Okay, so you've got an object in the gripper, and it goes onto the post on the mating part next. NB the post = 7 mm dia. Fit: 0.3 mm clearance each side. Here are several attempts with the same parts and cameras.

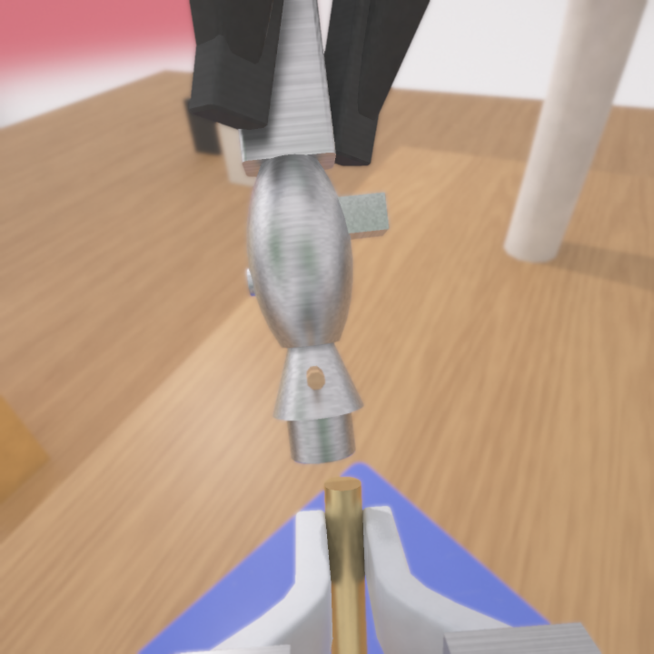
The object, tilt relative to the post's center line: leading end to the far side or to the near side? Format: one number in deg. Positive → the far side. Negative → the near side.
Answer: -2.6
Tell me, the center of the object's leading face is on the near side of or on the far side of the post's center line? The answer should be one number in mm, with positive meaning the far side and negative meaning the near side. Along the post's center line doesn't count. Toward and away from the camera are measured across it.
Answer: -2.9
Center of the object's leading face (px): (323, 454)
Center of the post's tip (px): (342, 483)
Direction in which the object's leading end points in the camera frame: [0.12, 0.99, 0.00]

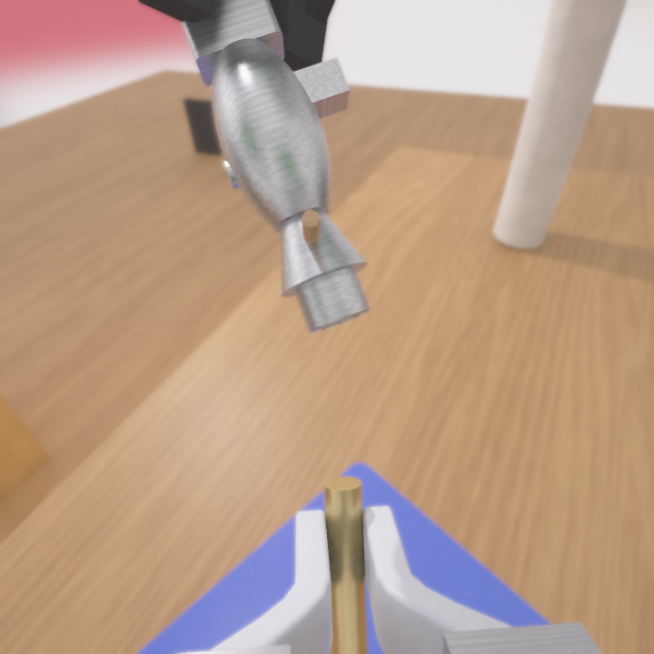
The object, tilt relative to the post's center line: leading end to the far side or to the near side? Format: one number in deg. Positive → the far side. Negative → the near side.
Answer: -5.4
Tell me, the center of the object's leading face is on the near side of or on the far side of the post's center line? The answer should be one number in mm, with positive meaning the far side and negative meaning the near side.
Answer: -1.5
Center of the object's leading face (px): (340, 322)
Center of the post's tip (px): (342, 483)
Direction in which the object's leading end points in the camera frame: [0.35, 0.94, -0.05]

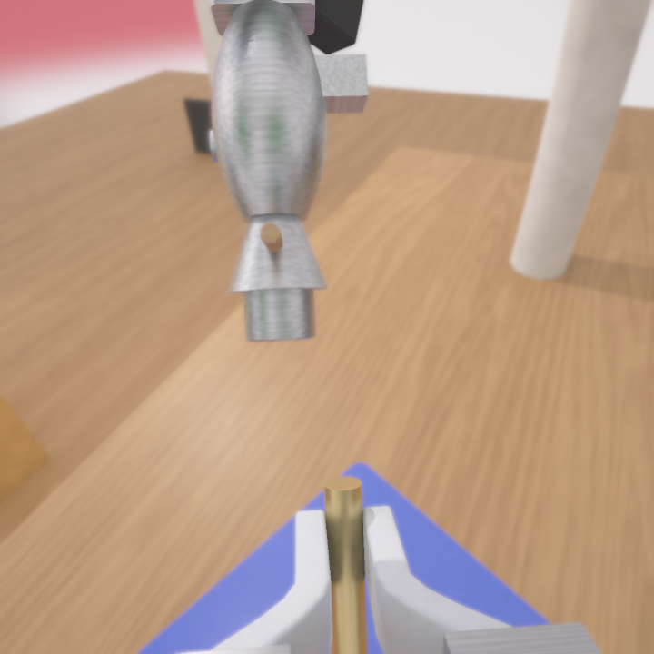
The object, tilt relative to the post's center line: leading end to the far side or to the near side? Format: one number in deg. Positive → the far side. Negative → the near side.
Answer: -0.5
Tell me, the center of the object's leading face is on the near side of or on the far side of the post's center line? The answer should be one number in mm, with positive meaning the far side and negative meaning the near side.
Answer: -6.9
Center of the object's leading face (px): (281, 338)
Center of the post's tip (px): (342, 483)
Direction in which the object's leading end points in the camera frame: [0.05, 1.00, 0.04]

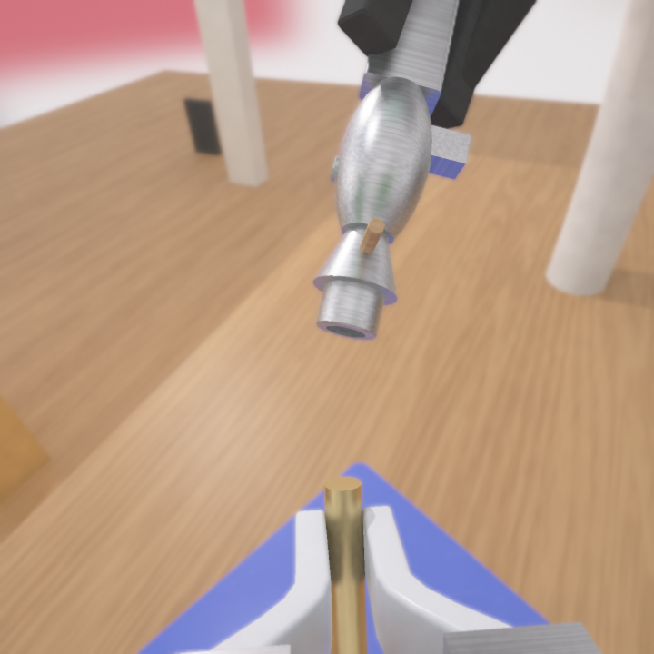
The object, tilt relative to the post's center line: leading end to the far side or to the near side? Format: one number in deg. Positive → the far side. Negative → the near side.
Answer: -15.1
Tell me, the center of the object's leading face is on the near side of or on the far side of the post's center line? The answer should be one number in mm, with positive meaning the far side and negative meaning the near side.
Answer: 2.4
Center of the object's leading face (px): (345, 331)
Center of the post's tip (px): (342, 483)
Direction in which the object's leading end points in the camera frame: [-0.22, 0.95, -0.20]

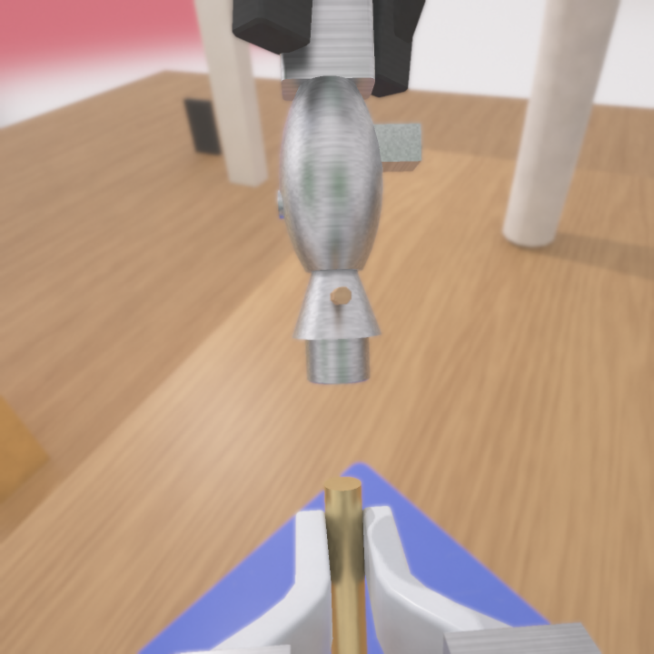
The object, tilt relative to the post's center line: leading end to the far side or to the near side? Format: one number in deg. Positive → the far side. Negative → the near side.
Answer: 0.0
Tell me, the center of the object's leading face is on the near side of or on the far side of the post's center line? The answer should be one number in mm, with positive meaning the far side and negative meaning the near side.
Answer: 0.0
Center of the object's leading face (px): (338, 379)
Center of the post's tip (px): (342, 483)
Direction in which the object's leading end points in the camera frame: [0.04, 1.00, 0.05]
